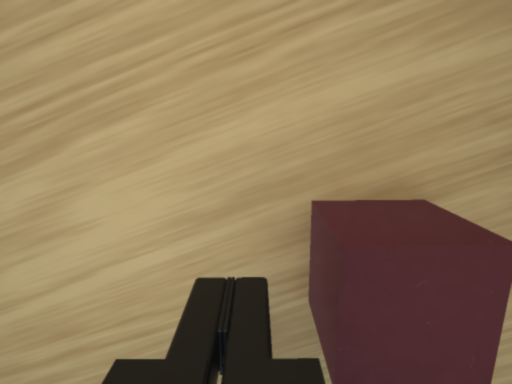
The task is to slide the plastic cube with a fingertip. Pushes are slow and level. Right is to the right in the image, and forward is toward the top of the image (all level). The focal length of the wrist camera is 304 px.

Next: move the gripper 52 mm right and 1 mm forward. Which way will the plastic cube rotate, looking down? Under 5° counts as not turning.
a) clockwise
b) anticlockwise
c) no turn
c

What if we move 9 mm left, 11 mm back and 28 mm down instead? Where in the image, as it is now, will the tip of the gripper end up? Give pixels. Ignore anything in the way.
[217, 282]

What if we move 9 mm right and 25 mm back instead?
[254, 351]

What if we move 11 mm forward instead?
[231, 267]

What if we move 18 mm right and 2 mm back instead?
[280, 298]
